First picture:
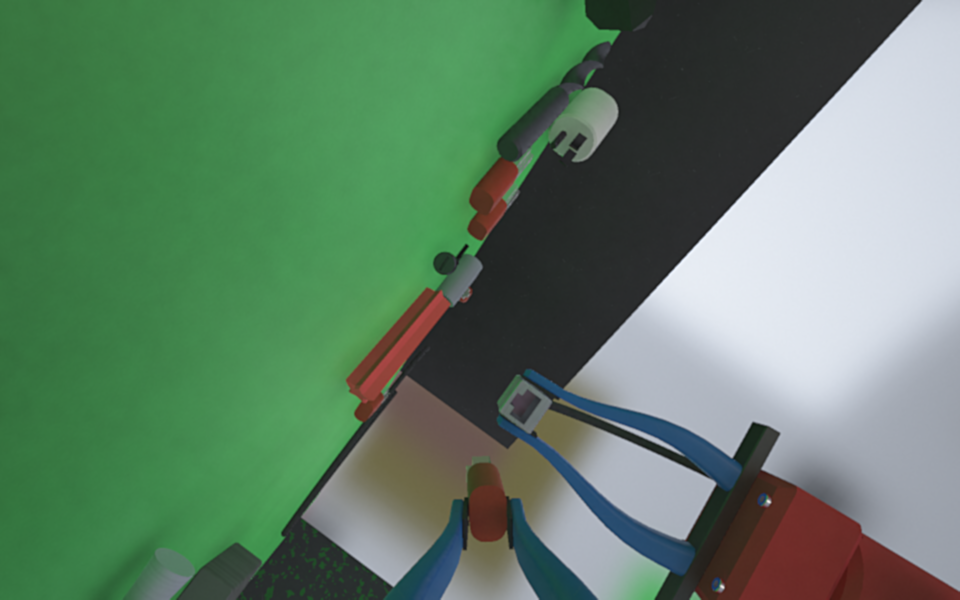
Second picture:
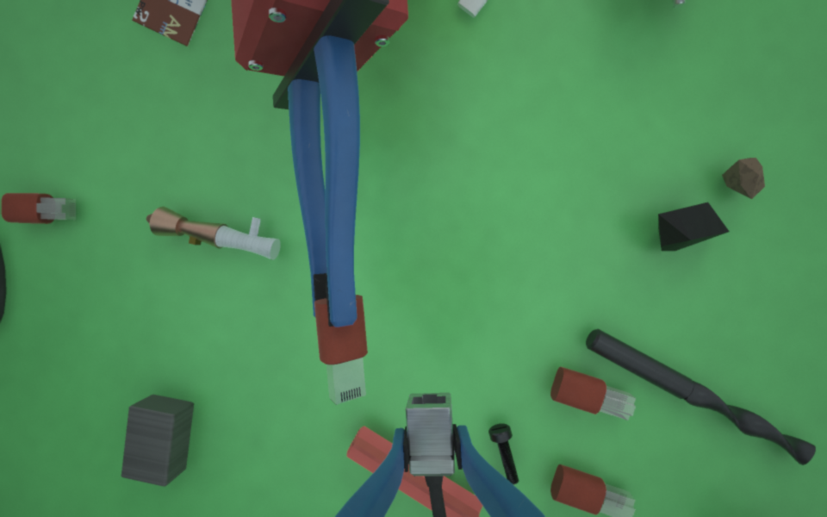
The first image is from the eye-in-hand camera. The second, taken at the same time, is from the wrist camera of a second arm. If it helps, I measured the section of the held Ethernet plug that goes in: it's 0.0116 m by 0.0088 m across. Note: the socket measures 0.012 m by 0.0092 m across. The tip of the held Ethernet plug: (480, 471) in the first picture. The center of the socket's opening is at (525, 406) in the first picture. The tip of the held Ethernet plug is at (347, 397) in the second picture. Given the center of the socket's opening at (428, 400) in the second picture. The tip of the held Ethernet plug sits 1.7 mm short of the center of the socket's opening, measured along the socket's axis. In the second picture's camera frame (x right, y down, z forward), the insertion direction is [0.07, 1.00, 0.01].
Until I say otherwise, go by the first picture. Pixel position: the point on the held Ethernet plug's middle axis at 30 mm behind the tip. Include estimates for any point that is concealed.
(486, 504)
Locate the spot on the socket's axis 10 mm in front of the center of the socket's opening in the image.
(528, 411)
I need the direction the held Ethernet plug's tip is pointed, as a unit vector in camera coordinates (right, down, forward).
[-0.05, 0.03, 1.00]
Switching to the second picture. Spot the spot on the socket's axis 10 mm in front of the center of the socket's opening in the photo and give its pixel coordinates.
(427, 372)
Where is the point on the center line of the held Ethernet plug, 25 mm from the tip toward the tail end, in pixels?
(341, 330)
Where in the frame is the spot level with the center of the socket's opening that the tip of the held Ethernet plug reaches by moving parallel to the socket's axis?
(348, 402)
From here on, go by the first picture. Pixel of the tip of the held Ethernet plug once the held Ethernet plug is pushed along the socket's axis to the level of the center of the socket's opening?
(480, 470)
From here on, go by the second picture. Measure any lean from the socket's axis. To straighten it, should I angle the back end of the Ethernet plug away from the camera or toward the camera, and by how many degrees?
Away from the camera, 5 degrees
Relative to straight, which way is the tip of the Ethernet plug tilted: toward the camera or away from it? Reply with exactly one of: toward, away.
away
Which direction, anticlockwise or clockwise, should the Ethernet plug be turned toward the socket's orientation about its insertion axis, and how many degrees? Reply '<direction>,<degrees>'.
clockwise,37
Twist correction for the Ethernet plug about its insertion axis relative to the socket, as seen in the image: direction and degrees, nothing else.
clockwise 37°
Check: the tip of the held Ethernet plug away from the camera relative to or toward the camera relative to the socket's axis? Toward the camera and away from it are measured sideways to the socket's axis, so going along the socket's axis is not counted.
Away
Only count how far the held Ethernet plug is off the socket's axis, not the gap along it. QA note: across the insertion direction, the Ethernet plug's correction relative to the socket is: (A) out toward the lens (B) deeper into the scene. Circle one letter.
A
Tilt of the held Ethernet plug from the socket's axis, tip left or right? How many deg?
Right, 1°
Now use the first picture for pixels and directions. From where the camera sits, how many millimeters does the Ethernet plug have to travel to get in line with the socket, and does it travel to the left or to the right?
17 mm, to the right
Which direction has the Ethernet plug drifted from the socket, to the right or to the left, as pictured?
It has drifted to the left.
